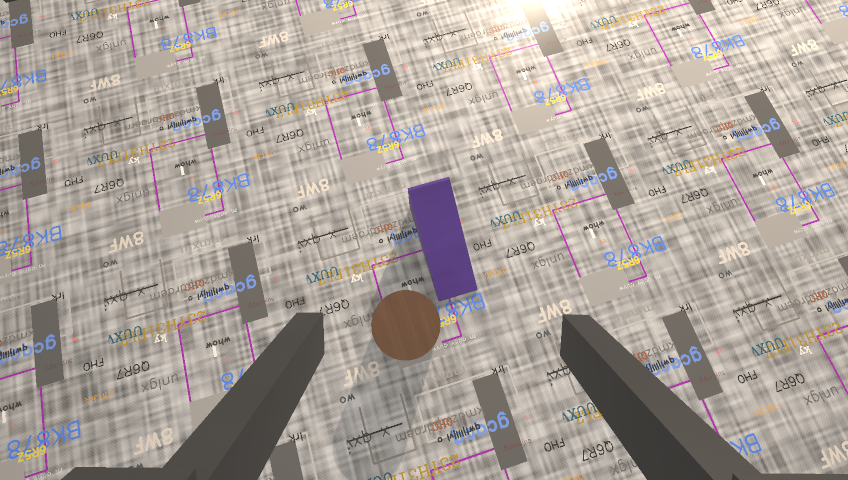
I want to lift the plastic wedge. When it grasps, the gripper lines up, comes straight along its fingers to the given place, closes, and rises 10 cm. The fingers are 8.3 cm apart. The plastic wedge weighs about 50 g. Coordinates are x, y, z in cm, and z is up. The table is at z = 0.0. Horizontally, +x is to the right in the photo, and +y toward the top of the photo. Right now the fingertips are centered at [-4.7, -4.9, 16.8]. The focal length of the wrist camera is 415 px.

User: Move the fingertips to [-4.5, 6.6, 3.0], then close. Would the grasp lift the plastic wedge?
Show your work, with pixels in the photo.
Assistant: Open fingertips: [378, 180] and [490, 181]
Their height above the table: 3.0 cm
Way in: clear.
The fingers overlap it by 1.5 cm from their tips.
Width at the pads: 3.2 cm
Once gripped, the pads press on it about 5° from head-on.
Weight: about 50 g
Center of mass: [438, 229]
The pads can hold that.
Answer: Yes

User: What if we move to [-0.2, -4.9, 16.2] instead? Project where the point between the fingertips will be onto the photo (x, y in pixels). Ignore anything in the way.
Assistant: [562, 333]

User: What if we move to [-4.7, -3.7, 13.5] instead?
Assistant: [438, 307]

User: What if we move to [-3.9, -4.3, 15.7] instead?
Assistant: [461, 316]

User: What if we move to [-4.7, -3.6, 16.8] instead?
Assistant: [442, 296]

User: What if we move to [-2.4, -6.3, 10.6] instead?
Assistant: [482, 366]

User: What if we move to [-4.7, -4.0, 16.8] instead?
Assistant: [442, 306]

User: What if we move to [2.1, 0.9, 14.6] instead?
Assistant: [593, 198]

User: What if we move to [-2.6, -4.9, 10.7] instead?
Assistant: [479, 337]
